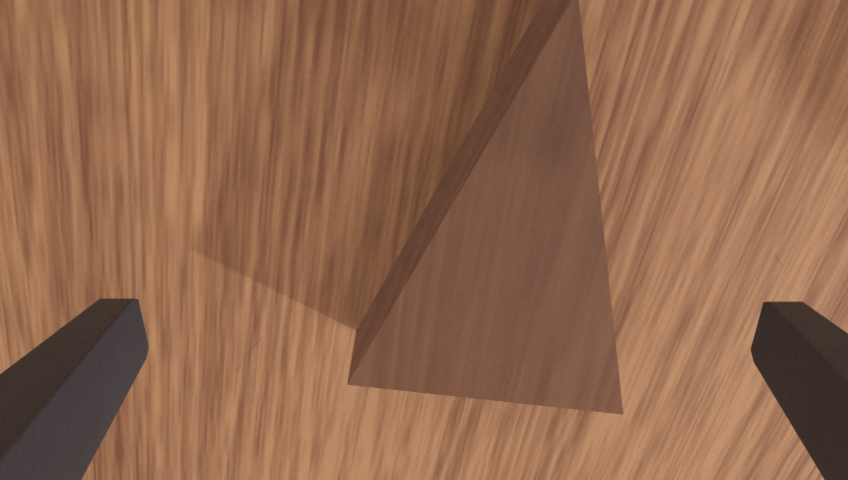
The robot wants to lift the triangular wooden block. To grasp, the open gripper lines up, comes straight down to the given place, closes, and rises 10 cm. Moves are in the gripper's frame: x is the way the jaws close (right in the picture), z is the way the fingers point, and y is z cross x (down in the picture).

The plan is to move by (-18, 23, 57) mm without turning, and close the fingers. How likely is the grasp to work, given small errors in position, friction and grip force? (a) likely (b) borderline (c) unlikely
c

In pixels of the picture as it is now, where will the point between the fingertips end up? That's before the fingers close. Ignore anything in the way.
(371, 270)

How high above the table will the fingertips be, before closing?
15 mm
